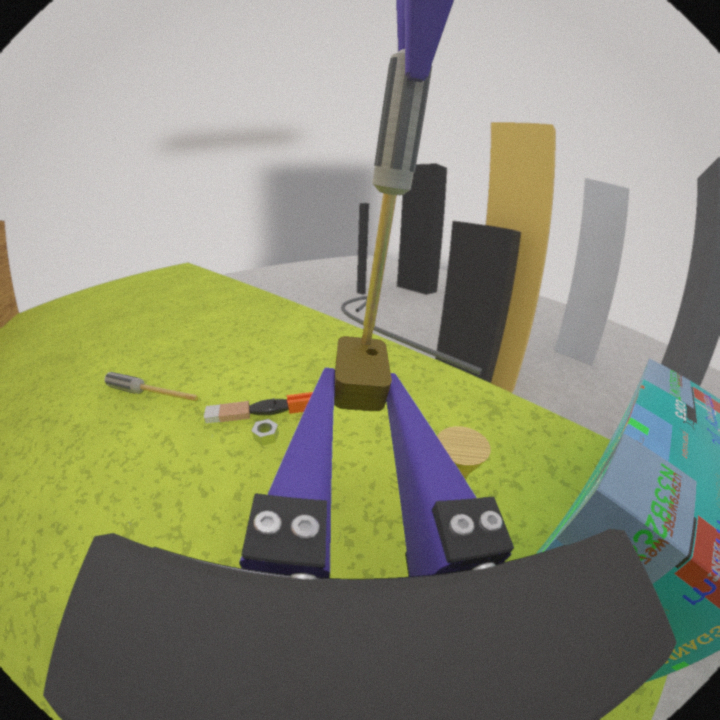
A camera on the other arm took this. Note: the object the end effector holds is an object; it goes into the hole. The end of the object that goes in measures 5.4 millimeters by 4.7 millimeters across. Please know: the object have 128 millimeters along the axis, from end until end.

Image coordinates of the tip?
[366, 342]
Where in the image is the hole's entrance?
[372, 351]
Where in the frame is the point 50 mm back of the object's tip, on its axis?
[382, 241]
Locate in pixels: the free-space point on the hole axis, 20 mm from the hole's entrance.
[379, 314]
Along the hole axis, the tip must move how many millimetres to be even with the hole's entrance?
0.9 mm
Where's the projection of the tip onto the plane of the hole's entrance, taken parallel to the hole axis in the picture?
[365, 344]
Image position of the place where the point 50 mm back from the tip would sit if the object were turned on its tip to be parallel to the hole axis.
[384, 241]
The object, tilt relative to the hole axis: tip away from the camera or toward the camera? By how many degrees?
0°
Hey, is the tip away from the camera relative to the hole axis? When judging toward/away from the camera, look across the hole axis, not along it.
yes
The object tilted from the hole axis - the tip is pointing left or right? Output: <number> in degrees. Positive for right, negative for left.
1
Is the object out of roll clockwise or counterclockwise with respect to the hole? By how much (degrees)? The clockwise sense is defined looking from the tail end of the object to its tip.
Can't tell exactly from this view: probably between 11° counterclockwise and 46° counterclockwise. A closer look or another angle would help.
